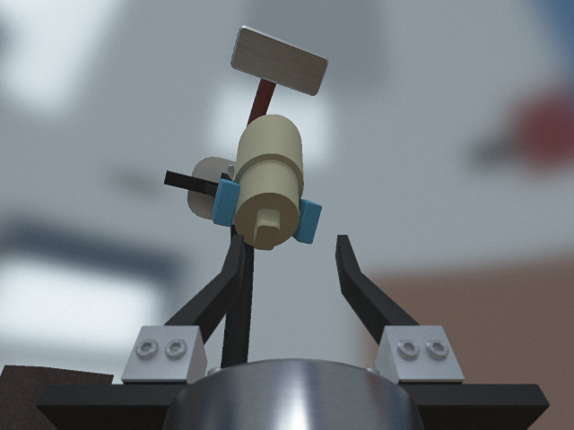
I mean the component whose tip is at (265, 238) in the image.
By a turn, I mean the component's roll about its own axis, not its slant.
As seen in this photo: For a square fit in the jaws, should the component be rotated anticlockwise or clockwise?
clockwise
